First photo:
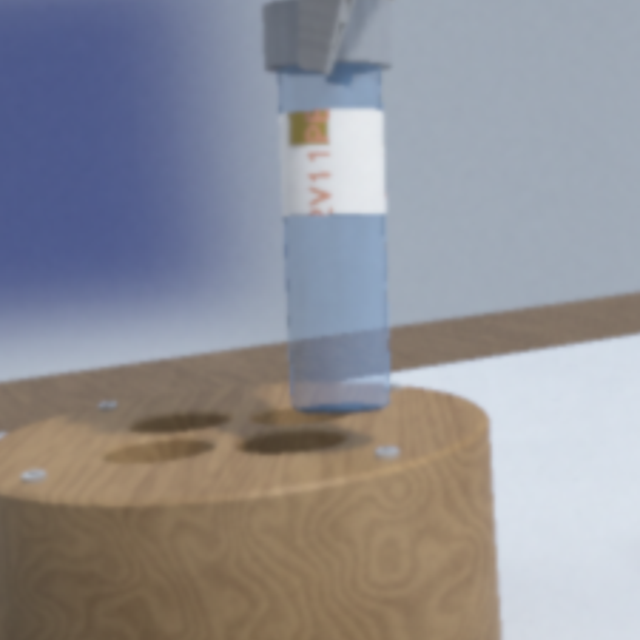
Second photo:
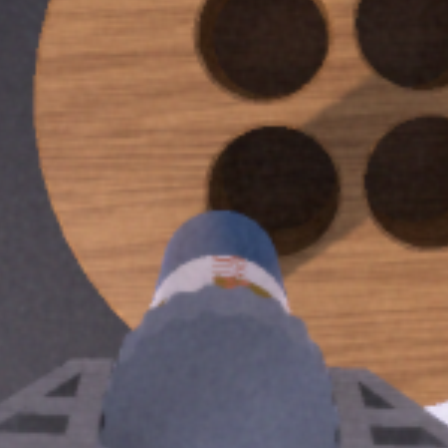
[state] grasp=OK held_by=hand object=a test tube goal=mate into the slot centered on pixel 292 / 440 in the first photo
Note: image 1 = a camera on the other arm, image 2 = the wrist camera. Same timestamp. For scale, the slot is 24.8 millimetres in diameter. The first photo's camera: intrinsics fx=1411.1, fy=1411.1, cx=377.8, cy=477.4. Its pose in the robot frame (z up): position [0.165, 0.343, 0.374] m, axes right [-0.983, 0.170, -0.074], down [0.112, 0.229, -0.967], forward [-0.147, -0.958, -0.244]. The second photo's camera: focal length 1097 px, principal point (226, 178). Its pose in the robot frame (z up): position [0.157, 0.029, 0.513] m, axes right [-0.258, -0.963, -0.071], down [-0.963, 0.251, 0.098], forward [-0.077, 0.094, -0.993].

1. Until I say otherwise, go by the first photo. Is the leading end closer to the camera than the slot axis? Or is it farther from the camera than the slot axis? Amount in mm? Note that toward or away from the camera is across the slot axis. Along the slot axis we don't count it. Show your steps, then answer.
Leading end at (341, 408), slot at (292, 440)
Gap along the axis ≈ 8.4 mm
Pushed straight in, it lands at (344, 447)
Its miss has a component of 11.4 px closer to the camera
Scale that way ≈ 1.01 px/mm
Offset = 11.4 / 1.01 = 11.3 mm
Answer: Closer, 11.3 mm

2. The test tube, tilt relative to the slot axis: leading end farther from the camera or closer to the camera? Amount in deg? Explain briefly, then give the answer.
If it were straight, the test tube would be seen about 79° from end-on
It's seen about 83° from end-on
Its back end leans 83 - 79 = 4° farther from the camera, so its leading end points closer to the camera
Answer: Closer, 4°

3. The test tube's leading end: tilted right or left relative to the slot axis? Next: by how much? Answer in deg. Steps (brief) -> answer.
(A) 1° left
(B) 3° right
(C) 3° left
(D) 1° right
Leading end at (341, 408)
50 mm back along its center line: (332, 165)
If it were straight, that would be at (321, 166)
The difference has a component of 11.9 px right
At about 4.92 px/mm, that's 11.9 / 4.92 = 2.4 mm
Its back end leans asin(2.4 / 50) = 3° that way, so its leading end points left
Answer: C

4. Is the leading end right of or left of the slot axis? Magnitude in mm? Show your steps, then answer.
Leading end at (341, 408), slot at (292, 440)
Gap along the axis ≈ 8.4 mm
Pushed straight in, it lands at (344, 447)
Its miss has a component of 51.3 px right
Scale that way ≈ 4.64 px/mm
Offset = 51.3 / 4.64 = 11.1 mm
Answer: Right, 11.1 mm
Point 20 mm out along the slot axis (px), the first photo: (283, 350)
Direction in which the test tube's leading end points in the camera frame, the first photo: [0.03, 0.98, 0.17]
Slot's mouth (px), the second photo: (273, 192)
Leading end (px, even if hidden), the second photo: (220, 266)
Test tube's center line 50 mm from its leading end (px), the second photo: (219, 345)
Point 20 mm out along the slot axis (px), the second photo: (270, 205)
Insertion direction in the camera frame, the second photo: [0.07, -0.10, 0.99]
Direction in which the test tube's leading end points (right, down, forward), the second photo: [-0.01, -0.14, 0.99]
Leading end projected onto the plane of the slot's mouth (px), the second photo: (223, 258)
